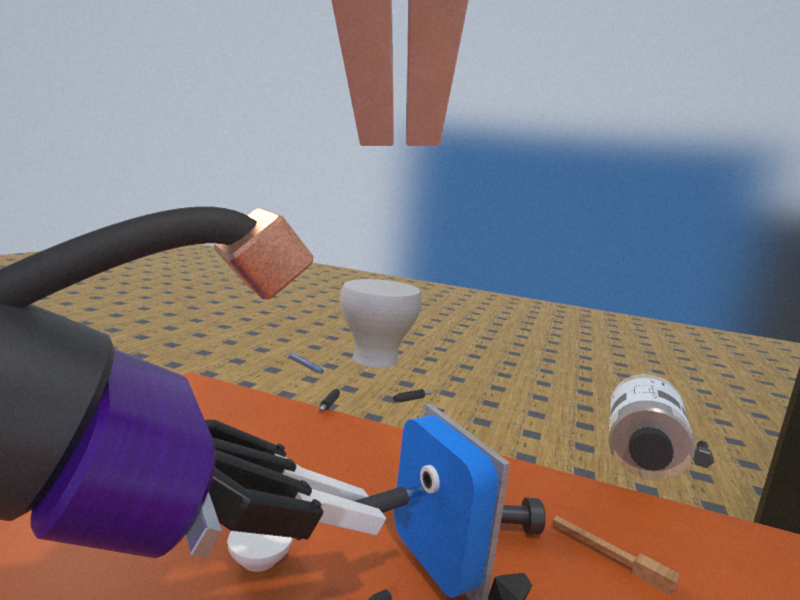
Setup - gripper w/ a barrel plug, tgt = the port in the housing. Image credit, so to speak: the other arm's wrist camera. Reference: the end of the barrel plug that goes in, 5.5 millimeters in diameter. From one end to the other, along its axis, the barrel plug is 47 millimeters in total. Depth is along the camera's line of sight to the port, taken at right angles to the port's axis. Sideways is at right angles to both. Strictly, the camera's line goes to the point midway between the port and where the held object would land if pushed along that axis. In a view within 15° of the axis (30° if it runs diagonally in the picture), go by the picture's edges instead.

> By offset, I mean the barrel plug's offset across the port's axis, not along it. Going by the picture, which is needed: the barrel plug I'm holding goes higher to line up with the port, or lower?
higher
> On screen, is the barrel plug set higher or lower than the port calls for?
lower
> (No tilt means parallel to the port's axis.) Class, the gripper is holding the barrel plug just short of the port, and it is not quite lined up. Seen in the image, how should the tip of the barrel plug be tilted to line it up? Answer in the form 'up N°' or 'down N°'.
down 2°
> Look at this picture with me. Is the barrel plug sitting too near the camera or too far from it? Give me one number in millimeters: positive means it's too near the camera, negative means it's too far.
-4.0 mm
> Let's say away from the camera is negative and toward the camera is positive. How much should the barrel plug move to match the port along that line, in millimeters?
+4.0 mm
